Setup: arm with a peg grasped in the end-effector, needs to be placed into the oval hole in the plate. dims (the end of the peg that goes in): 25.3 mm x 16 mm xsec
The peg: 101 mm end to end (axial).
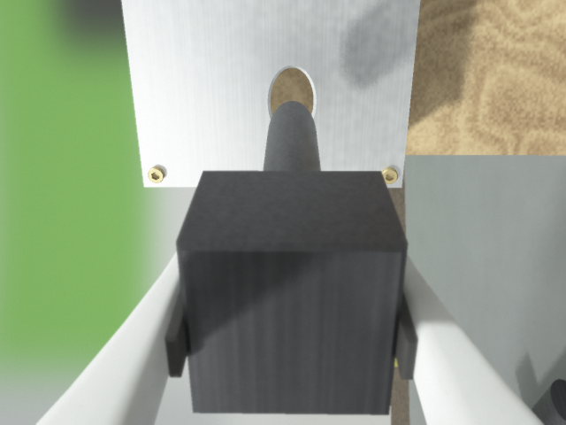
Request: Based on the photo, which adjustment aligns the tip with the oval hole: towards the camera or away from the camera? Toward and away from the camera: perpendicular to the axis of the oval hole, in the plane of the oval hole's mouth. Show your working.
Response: Tip at (292, 139), oval hole at (292, 102)
Gap along the axis ≈ 32.4 mm
Pushed straight in, it lands at (292, 110)
Its miss has a component of 8.3 px away from the camera
Scale that way ≈ 2.61 px/mm
Offset = 8.3 / 2.61 = 3.2 mm
Final answer: Towards
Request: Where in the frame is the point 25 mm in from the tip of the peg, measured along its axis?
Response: (291, 167)
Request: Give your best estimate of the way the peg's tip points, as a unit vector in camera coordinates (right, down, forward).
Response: [0.02, -0.44, 0.90]
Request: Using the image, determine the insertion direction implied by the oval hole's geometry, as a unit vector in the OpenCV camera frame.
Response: [0.02, -0.44, 0.90]
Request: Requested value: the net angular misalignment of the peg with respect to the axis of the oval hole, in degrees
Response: 0
